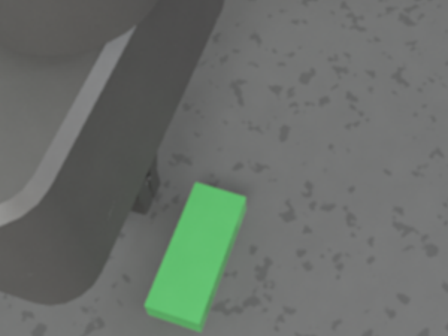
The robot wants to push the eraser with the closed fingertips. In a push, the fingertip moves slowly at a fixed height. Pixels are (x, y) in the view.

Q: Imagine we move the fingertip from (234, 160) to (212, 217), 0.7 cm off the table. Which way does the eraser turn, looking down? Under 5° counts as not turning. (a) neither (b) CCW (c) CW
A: a
